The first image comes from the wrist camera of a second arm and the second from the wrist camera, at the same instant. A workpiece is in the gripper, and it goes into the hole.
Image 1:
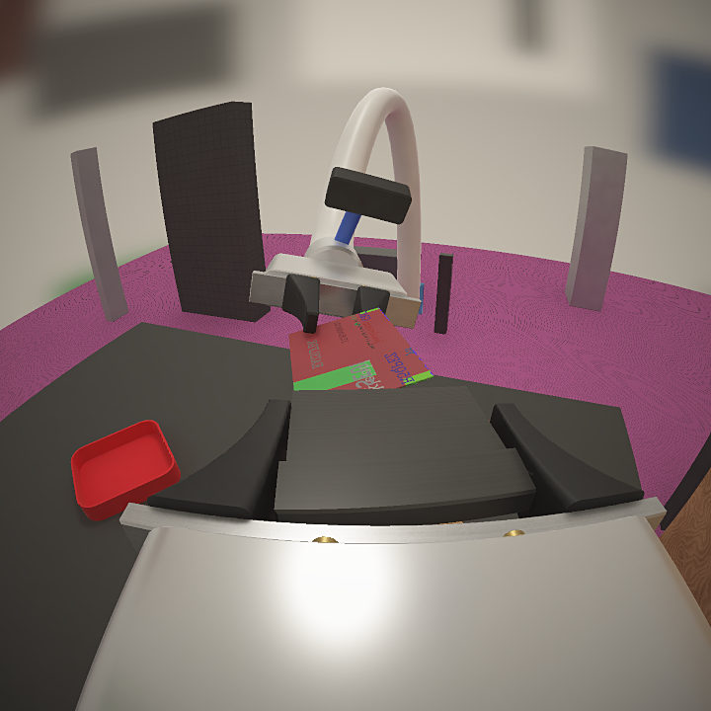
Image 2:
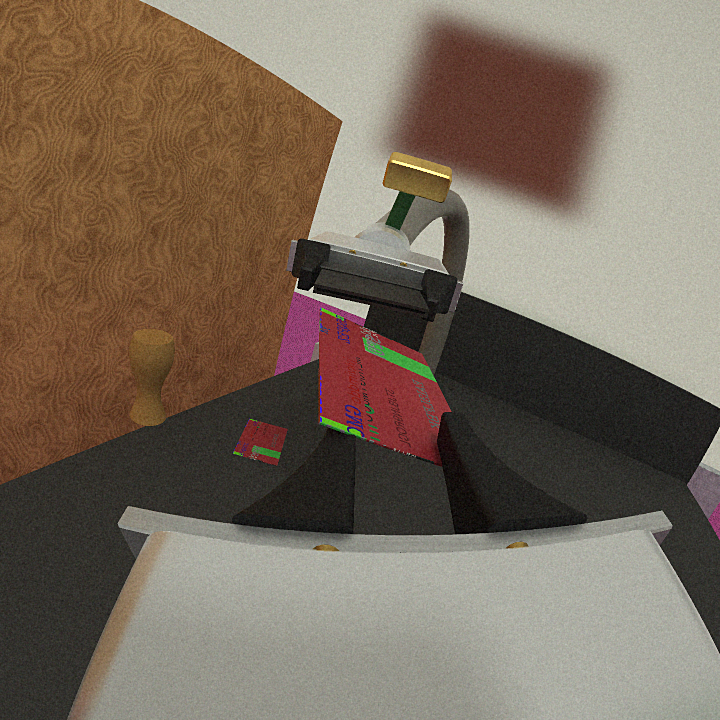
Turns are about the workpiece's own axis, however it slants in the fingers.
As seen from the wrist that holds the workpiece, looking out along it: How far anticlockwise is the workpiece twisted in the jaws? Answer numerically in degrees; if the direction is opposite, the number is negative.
-25
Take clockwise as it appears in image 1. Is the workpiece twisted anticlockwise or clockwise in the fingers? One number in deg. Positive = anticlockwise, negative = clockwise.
25
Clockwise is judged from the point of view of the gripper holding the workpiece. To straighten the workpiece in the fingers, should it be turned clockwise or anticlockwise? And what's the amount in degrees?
Anticlockwise, 25°
